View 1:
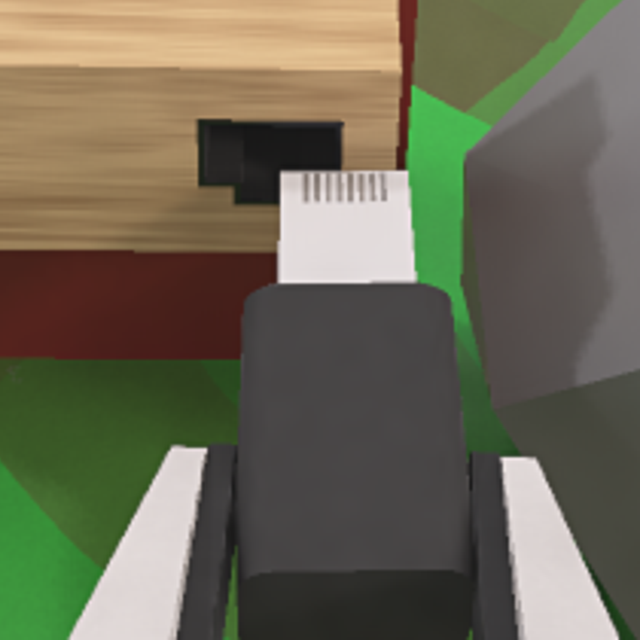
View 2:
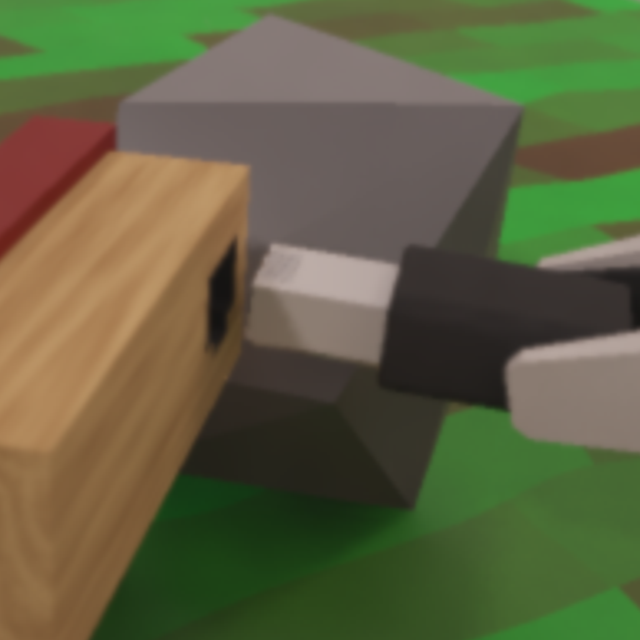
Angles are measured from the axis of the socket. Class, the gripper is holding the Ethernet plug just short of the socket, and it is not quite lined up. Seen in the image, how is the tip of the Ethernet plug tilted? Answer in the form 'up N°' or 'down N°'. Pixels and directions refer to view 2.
up 2°

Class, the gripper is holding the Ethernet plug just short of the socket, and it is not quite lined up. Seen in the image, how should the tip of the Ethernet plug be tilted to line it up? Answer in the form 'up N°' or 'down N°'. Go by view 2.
down 2°

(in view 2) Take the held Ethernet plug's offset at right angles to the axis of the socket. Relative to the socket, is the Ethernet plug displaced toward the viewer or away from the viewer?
Away from the viewer

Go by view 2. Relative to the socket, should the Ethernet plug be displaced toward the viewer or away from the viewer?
Toward the viewer

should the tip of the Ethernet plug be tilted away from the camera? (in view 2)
yes

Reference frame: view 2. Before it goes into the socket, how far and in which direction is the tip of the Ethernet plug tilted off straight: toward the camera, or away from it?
2° toward the camera

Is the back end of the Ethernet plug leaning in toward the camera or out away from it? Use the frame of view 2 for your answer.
away

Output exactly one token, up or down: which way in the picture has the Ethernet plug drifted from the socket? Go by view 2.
up
